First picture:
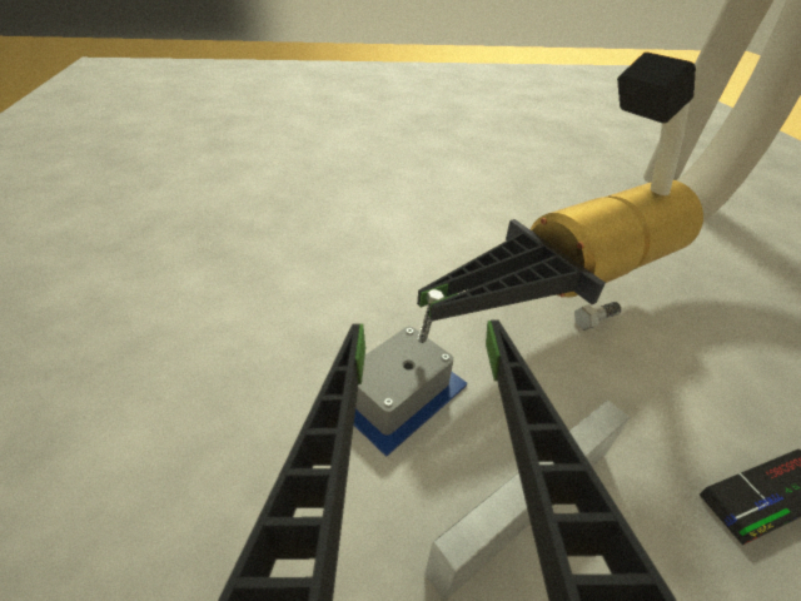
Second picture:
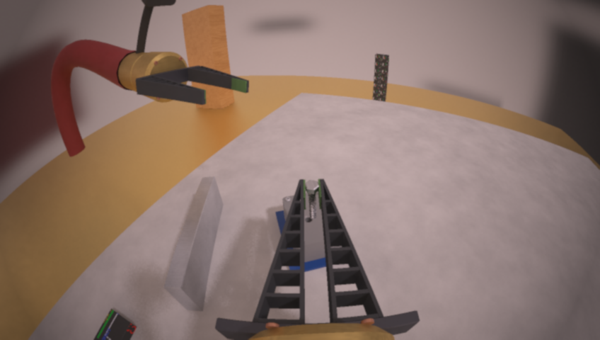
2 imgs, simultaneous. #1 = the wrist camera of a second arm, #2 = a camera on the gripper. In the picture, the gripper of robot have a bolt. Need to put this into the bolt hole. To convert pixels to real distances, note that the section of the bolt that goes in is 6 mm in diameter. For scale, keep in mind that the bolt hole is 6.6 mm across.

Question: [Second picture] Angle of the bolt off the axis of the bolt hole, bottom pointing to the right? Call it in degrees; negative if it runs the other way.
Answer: +1.2
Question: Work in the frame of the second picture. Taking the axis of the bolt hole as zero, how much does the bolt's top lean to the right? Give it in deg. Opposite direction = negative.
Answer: -1.2
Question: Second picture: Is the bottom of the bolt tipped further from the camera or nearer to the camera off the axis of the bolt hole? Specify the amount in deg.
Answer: Further, 8.9°
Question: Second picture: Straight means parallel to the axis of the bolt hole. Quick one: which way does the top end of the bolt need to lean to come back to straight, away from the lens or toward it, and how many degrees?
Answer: Away from the lens, 8.9°
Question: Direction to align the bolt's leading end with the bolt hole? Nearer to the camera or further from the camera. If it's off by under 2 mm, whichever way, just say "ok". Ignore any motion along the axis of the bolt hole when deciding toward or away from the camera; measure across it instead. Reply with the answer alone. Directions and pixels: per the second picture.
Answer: Further
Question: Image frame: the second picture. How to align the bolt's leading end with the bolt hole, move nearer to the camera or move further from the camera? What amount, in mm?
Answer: Further, 11.3 mm
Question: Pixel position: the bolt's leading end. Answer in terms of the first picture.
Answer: (421, 340)
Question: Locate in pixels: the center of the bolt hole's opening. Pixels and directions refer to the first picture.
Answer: (408, 365)
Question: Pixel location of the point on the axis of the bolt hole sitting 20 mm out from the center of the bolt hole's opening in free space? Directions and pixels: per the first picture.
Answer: (410, 344)
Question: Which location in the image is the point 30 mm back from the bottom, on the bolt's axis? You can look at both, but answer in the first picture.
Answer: (432, 306)
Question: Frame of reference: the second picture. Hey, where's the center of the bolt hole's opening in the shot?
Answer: (308, 218)
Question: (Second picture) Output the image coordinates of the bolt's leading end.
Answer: (312, 216)
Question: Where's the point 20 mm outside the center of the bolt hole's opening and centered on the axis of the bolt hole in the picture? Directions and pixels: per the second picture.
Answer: (308, 203)
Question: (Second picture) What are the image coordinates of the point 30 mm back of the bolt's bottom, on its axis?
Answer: (312, 193)
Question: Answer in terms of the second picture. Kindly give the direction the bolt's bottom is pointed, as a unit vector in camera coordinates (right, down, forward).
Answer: [0.07, 0.74, 0.67]
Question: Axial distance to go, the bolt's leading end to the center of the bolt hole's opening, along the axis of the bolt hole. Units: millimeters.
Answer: 14.6 mm
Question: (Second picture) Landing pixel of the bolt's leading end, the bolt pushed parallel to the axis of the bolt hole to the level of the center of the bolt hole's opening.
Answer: (312, 228)
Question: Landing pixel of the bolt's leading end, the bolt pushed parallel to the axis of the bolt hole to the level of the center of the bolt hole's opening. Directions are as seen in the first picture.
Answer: (419, 355)
